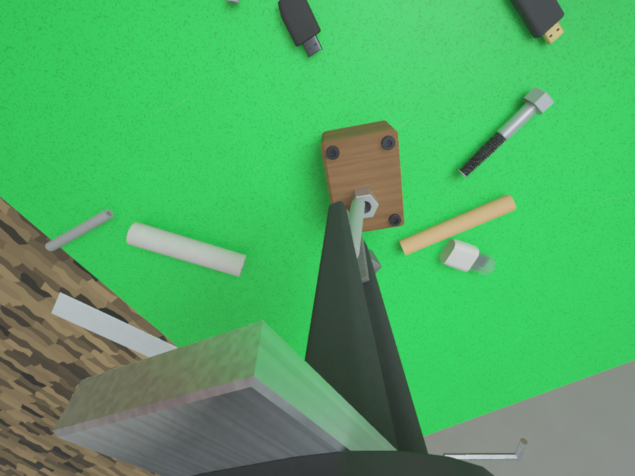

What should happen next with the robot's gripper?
Tilt the held item's rear end 7 degrees right and 6 degrees to the far side, pivoting on its tip. Shift the held item 2.7 mm right and 3.6 mm to the far side. Then guide it straight in.
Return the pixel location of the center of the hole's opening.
[364, 207]
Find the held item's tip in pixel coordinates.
[358, 204]
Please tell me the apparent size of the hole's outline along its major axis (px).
14
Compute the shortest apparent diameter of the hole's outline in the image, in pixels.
12
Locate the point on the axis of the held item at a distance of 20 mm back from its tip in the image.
[355, 218]
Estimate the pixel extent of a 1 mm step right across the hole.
2.0
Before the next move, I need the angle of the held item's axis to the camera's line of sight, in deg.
18
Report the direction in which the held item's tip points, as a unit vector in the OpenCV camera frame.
[0.15, -0.40, 0.90]
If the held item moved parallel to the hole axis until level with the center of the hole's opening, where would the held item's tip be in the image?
[357, 202]
